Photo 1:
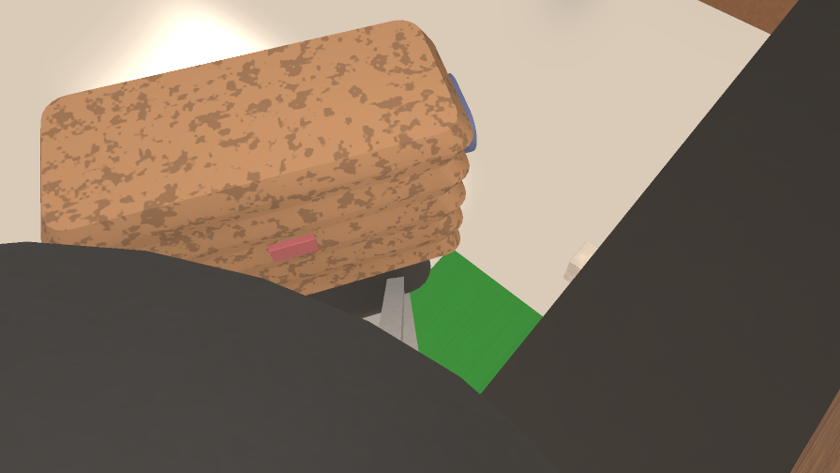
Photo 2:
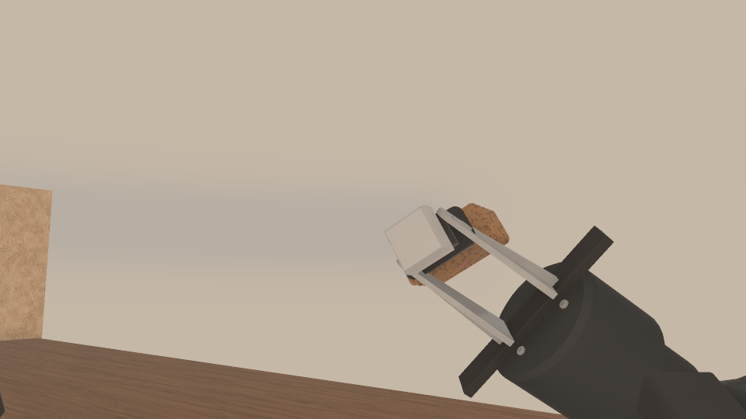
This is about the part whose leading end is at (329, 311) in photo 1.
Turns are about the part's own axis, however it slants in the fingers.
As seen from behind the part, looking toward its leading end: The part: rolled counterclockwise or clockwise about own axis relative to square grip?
Counterclockwise
